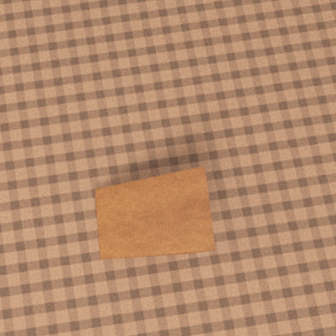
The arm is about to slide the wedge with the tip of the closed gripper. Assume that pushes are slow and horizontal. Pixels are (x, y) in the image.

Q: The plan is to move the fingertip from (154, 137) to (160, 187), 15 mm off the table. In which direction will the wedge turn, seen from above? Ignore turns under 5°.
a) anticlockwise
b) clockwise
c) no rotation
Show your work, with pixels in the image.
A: In the image, it goes mostly down.
The center of mass is at (159, 217).
The push's line passes through the center of mass.
Pushing down, through the center of mass, slides it with almost no turn.
Answer: c
